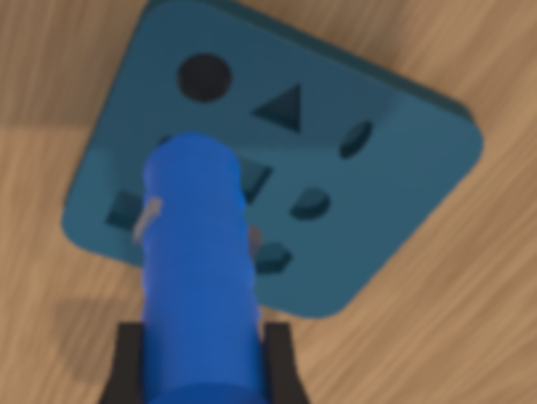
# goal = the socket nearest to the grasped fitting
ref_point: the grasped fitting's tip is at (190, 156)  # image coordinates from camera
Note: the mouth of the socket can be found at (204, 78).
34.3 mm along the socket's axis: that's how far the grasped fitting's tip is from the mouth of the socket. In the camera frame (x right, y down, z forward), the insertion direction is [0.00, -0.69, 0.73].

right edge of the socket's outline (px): (232, 79)
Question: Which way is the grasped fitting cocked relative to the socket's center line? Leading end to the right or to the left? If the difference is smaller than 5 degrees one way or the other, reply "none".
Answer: none
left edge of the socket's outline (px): (176, 78)
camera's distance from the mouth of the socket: 18.2 cm
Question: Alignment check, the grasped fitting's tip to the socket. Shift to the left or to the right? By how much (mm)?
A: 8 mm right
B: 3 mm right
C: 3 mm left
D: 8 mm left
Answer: B
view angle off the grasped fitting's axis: 37 degrees
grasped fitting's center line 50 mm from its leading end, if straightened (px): (186, 330)
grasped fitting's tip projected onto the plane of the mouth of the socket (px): (192, 79)
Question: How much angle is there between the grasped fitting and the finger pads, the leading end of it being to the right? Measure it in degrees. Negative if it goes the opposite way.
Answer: -3
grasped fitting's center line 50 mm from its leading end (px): (201, 333)
